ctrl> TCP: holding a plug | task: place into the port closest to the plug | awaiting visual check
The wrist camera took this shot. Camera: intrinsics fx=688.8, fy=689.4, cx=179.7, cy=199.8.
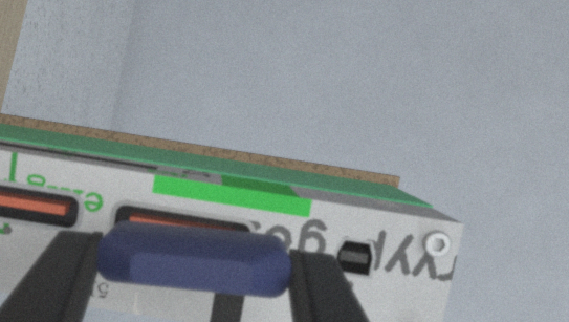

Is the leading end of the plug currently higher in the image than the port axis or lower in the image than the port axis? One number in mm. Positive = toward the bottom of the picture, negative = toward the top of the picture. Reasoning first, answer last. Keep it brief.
Leading end at (198, 243), port at (182, 230)
Gap along the axis ≈ 11.7 mm
Pushed straight in, it lands at (199, 232)
Its miss has a component of 2.3 px toward the bottom of the picture
Scale that way ≈ 4.18 px/mm
Offset = 2.3 / 4.18 = 0.6 mm
Final answer: +0.6

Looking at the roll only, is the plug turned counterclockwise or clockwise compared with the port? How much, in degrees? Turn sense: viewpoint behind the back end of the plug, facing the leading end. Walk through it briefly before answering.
Across its leading end, its midline runs from (127, 236) to (271, 250)
Matched to the port, that would run from (128, 231) to (270, 255)
So it's rolled about 4° counterclockwise
Final answer: 4° counterclockwise

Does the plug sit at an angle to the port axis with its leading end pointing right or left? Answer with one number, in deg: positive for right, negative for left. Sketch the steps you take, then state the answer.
Leading end at (198, 243)
20 mm back along its center line: (193, 264)
If it were straight, that would be at (197, 265)
The difference has a component of 4.5 px left
At about 5.27 px/mm, that's 4.5 / 5.27 = 0.9 mm
Its back end leans asin(0.9 / 20) = 3° that way, so its leading end points right
Final answer: +3

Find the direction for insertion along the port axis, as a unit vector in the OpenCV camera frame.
[0.04, -0.15, 0.99]

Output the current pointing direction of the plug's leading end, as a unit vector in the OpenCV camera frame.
[0.08, -0.14, 0.99]

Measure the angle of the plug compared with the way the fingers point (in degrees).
19

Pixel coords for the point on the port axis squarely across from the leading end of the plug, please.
(180, 240)
